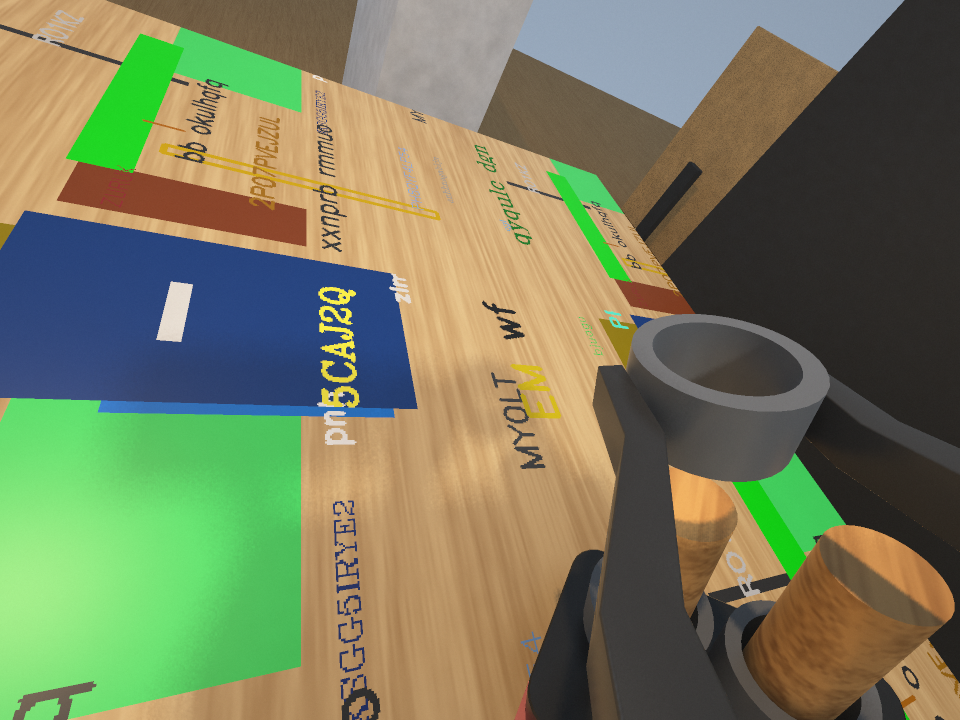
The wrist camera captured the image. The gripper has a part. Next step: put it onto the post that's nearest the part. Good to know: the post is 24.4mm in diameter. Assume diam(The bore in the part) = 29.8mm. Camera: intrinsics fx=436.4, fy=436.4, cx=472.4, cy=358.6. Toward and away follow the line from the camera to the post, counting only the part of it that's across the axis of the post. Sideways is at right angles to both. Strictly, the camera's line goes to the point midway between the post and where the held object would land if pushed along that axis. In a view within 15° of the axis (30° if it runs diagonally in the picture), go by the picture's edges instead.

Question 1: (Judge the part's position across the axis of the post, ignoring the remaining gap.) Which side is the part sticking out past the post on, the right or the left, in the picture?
left
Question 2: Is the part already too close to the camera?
No
